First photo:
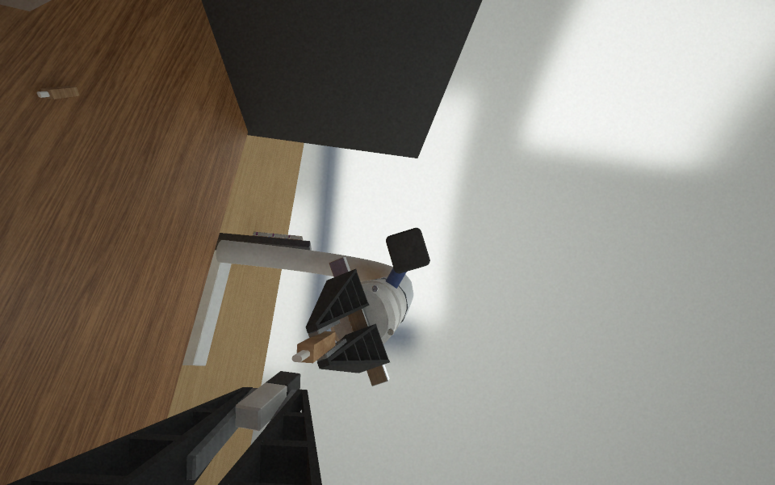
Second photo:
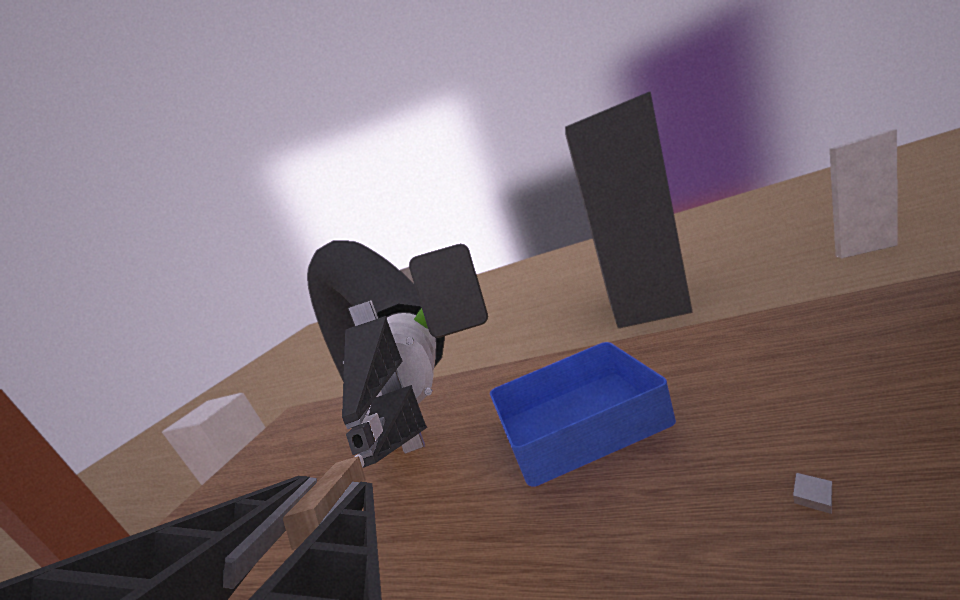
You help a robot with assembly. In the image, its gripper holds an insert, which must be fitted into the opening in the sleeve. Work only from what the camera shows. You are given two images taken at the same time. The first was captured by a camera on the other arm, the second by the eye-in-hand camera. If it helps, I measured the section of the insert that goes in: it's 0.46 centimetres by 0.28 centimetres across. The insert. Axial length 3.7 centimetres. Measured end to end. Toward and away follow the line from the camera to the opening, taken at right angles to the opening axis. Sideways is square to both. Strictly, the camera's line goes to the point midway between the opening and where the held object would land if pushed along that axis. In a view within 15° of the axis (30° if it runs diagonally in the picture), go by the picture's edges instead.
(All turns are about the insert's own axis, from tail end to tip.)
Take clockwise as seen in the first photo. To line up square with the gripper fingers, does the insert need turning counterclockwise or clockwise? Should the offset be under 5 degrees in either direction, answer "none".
counterclockwise
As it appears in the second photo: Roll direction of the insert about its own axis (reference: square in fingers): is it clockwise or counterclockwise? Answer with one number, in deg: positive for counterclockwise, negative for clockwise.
22
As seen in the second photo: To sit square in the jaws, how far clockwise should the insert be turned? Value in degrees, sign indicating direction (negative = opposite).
22
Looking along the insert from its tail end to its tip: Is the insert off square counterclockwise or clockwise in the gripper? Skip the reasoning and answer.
counterclockwise
